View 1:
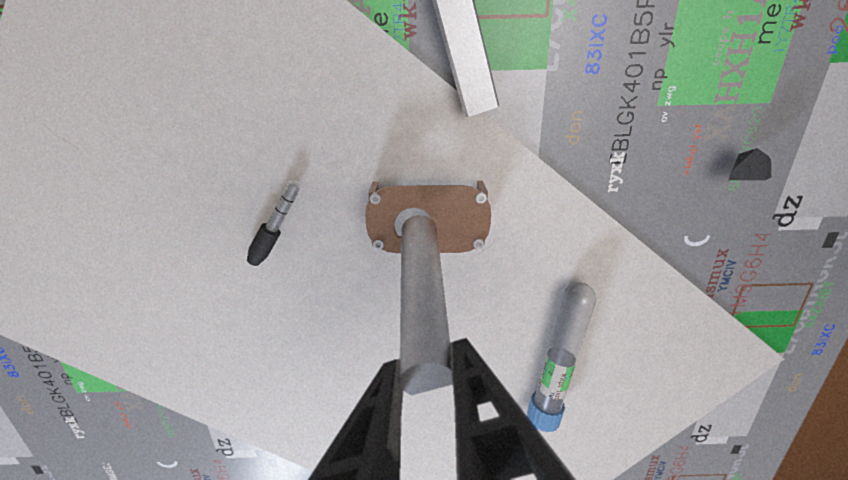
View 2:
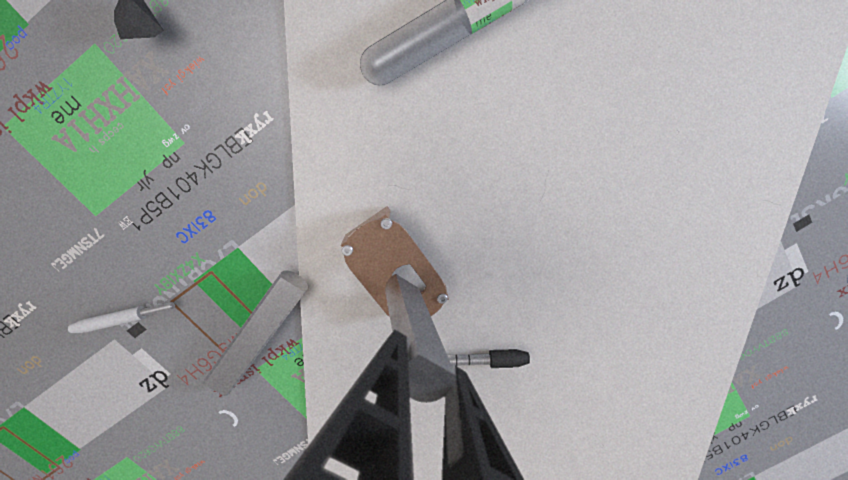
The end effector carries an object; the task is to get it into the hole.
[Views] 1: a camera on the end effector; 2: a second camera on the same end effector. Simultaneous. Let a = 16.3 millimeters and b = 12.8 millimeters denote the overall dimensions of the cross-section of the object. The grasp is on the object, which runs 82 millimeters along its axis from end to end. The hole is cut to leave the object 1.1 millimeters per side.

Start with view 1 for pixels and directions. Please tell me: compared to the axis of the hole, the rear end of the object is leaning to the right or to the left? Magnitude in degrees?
2° right
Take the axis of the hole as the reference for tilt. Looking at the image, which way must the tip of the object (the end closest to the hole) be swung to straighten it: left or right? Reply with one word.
right
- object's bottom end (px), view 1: (419, 230)
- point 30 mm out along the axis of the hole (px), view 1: (412, 255)
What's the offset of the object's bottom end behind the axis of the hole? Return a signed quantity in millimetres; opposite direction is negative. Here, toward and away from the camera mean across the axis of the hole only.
-2.4
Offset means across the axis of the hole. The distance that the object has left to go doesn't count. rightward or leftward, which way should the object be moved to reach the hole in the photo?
leftward
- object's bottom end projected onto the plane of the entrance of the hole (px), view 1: (419, 222)
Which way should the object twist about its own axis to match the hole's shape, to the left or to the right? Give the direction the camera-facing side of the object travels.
right
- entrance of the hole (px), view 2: (408, 282)
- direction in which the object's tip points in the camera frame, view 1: [-0.05, -0.57, 0.82]
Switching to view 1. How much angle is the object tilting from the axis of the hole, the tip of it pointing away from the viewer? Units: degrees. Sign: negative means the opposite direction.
-9
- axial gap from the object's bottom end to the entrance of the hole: 9.7 mm
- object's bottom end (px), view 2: (401, 288)
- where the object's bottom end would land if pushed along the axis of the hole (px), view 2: (402, 280)
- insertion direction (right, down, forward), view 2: [-0.05, -0.32, 0.95]
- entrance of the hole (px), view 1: (413, 226)
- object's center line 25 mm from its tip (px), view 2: (407, 307)
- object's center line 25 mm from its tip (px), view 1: (420, 263)
